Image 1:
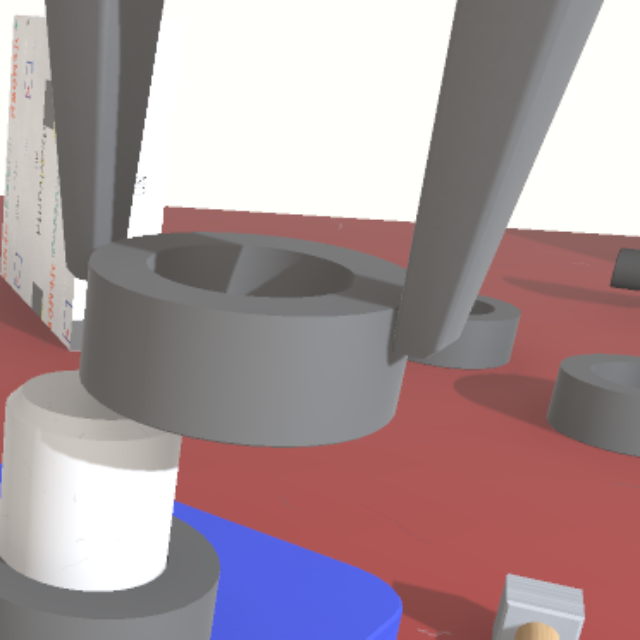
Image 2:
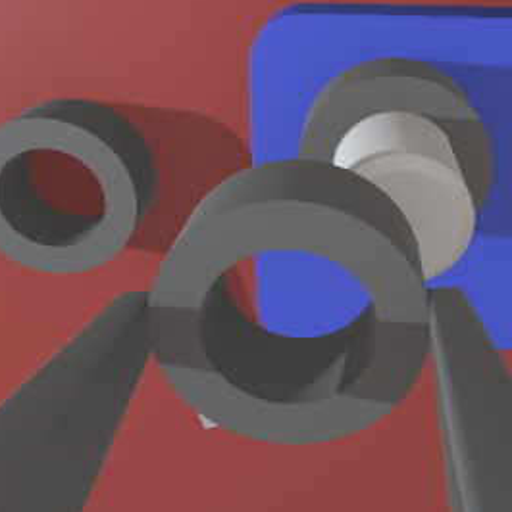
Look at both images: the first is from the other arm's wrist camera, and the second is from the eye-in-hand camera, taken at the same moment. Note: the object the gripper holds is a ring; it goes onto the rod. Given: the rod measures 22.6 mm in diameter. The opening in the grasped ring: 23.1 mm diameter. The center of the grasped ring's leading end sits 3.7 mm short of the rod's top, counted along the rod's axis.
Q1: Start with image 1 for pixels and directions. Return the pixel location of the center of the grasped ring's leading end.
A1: (231, 386)

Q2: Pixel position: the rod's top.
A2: (95, 393)

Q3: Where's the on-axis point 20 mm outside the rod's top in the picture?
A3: (108, 239)

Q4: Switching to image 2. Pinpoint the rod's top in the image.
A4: (402, 227)

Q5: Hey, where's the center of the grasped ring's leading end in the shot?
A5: (299, 271)

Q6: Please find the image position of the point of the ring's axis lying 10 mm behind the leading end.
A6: (292, 309)

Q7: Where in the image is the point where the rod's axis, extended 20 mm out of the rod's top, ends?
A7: (413, 302)

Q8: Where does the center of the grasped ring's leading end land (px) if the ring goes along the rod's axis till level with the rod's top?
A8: (301, 259)

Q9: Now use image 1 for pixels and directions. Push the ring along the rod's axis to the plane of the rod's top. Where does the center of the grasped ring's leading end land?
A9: (227, 414)

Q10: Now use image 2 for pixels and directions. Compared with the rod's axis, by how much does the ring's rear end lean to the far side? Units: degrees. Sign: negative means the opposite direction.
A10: -1

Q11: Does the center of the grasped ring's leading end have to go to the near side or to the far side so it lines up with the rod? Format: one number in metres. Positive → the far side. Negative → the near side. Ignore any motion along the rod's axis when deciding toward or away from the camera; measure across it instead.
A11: -0.0057

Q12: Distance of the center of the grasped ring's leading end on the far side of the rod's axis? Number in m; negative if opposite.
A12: 0.0057

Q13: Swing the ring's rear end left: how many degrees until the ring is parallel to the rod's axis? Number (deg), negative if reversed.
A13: -1

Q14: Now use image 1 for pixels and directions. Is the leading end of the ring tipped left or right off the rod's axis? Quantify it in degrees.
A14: 0 degrees

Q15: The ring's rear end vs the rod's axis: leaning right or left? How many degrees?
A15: 0 degrees

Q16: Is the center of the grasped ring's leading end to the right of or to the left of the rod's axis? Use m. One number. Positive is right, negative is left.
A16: 0.0162

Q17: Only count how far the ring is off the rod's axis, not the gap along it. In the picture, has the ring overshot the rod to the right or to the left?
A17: It has overshot to the right.

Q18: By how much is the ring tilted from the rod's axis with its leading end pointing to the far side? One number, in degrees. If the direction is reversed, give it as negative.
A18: 2

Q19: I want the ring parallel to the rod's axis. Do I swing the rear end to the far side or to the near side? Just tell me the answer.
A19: far side
